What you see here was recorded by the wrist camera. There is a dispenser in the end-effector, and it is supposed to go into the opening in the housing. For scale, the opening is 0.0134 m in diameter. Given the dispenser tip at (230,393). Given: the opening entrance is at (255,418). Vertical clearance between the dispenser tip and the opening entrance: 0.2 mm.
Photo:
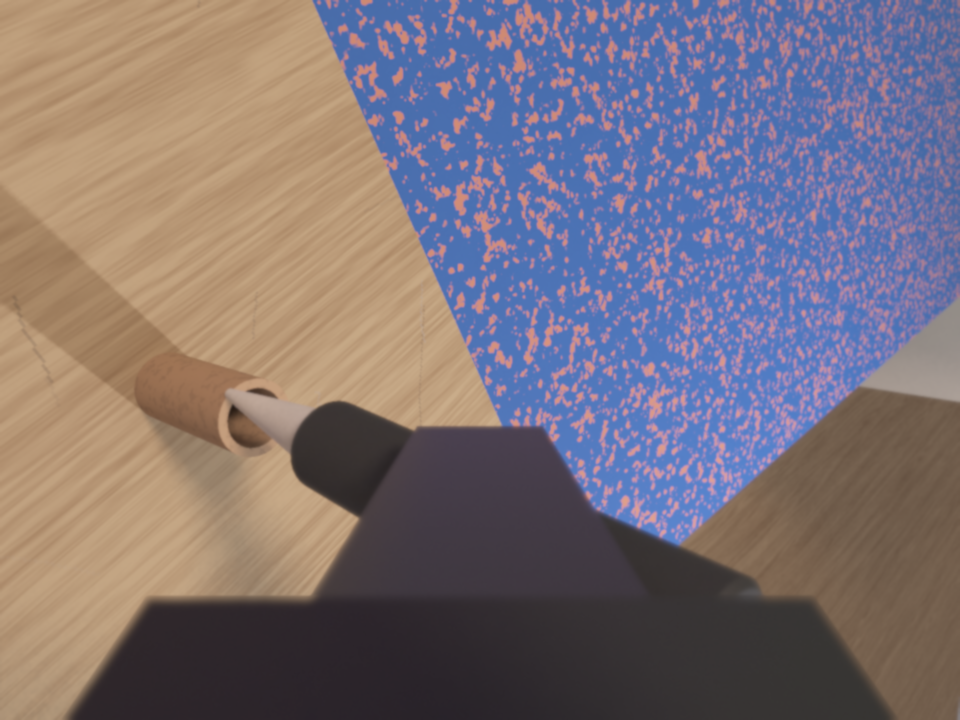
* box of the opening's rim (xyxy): [227, 387, 282, 448]
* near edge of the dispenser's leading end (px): (225,392)
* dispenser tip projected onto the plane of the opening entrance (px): (229,393)
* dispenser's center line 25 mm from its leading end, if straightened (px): (296,416)
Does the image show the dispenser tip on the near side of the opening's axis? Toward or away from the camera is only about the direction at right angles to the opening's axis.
yes
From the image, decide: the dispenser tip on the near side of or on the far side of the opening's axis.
near side
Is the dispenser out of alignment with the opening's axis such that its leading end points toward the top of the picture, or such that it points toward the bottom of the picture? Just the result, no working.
up
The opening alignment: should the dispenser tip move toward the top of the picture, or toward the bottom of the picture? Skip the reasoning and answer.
down
